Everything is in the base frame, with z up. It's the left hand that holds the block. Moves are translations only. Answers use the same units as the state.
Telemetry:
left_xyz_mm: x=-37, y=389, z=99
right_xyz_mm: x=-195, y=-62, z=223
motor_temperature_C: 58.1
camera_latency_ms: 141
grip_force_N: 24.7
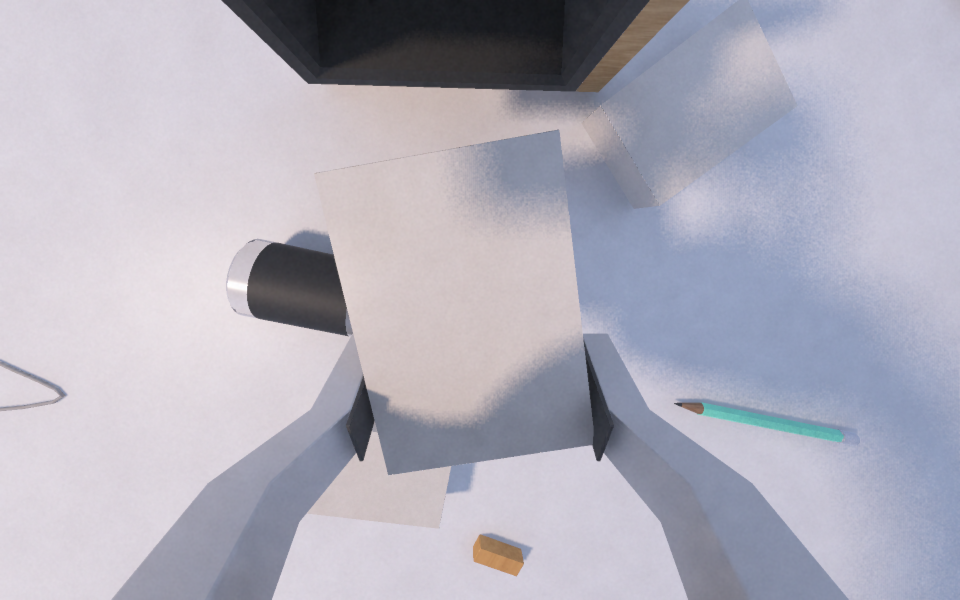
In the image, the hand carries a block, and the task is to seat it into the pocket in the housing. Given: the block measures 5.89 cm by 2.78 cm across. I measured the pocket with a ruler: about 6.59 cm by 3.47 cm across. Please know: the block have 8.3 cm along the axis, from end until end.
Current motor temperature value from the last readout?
58.1 C
